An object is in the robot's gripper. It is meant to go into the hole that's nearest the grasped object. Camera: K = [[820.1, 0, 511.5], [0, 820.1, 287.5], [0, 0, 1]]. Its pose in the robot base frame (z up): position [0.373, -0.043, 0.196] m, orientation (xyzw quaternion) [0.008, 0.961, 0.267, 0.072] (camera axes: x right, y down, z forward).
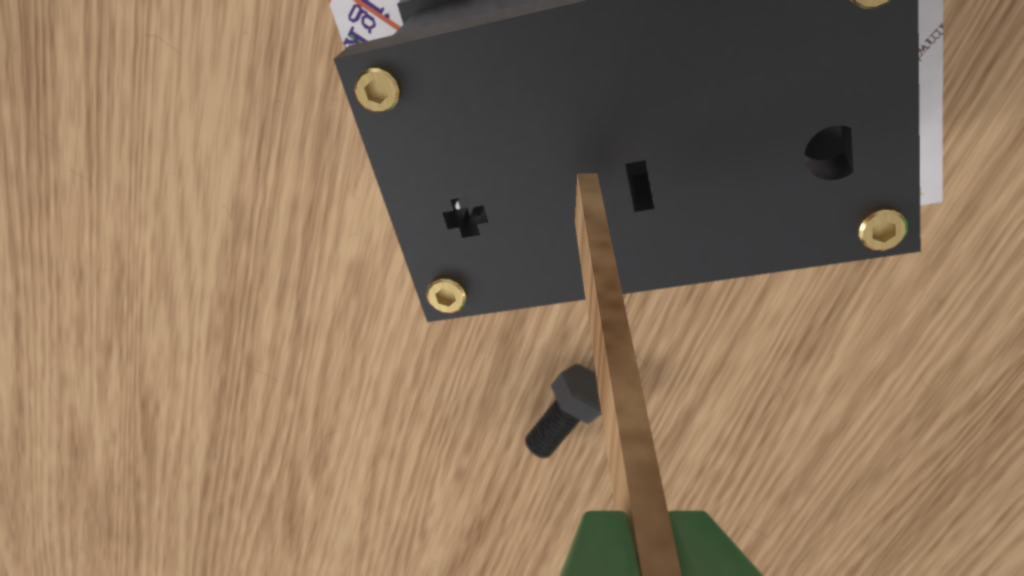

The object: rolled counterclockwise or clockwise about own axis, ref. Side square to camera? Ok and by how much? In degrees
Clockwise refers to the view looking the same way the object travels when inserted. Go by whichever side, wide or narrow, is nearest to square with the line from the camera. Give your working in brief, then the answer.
Across its tip, its midline runs from (576, 198) to (595, 198)
Square to the camera, that would run from (576, 199) to (595, 196)
So it's rolled about 11° clockwise
Answer: clockwise, 11 degrees

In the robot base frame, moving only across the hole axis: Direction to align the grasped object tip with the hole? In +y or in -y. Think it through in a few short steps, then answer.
Move right ≈ 7.8 mm, along [-1.00, 0.05, 0.00]
Move away from the camera ≈ 1.1 mm, along [0.05, 1.00, 0.00]
y: 7.8 × 0.05 + 1.1 × 1.0 = 1.5 mm
Answer: +y

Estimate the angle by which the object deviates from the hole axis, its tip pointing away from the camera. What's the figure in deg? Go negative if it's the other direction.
-1

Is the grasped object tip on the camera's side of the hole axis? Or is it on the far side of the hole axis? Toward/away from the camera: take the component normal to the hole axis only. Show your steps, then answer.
Tip at (585, 198), hole at (640, 187)
Gap along the axis ≈ 7.3 mm
Pushed straight in, it lands at (588, 177)
Its miss has a component of 6.6 px towards the camera
Scale that way ≈ 6.1 px/mm
Offset = 6.6 / 6.1 = 1.1 mm
Answer: camera's side

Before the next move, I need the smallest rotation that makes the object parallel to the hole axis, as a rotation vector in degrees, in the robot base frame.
[2, 8, 0]

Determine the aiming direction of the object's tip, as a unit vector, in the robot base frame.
[0.13, -0.03, -0.99]

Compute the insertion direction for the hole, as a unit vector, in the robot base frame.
[0.00, 0.00, -1.00]

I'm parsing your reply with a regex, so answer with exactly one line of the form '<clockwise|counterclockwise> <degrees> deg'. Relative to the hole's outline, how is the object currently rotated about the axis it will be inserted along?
clockwise 14 deg
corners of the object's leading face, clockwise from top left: (577, 172), (597, 172), (594, 222), (574, 222)
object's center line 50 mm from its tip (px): (626, 437)
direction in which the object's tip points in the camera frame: [0.00, -0.54, 0.84]
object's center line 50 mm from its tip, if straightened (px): (554, 425)
